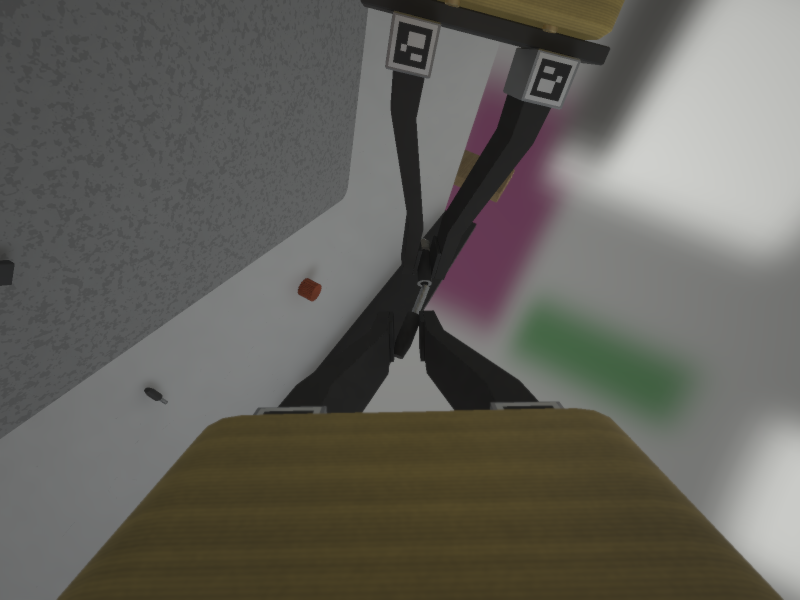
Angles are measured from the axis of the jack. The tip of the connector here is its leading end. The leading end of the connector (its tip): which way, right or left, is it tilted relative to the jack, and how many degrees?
Right, 21°
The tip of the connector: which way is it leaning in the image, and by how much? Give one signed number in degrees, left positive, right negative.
-21°
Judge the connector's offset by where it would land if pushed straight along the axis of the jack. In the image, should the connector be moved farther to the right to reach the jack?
No
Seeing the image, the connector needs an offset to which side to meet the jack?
The left
